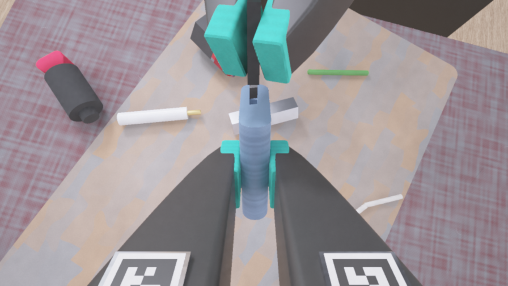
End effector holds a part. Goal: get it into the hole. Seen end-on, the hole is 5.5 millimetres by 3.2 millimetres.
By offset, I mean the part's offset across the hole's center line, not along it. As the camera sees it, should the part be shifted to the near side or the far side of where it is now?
the far side
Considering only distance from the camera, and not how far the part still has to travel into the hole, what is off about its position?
It is too close to the camera
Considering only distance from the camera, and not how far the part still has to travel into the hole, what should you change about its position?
Move it farther from the camera
